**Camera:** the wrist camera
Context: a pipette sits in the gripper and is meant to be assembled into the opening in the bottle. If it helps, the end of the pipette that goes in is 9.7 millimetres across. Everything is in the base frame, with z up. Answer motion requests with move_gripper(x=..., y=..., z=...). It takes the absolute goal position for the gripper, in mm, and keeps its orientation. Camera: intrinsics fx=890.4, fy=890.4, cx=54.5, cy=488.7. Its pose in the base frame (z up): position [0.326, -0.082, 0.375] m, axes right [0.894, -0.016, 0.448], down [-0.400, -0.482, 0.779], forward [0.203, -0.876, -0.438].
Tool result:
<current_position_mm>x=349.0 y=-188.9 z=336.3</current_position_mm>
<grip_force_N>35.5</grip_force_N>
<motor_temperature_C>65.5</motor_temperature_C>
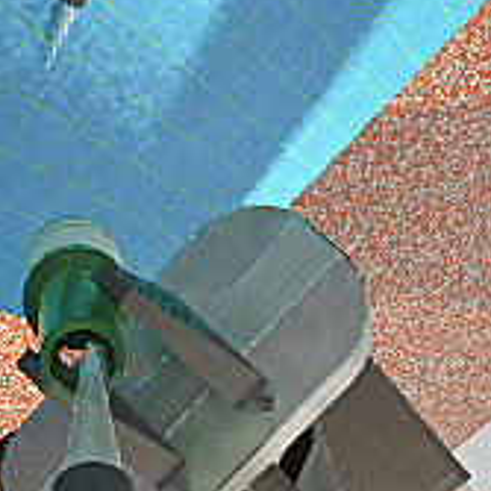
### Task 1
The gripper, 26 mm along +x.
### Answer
move_gripper(x=375.0, y=-188.9, z=336.3)
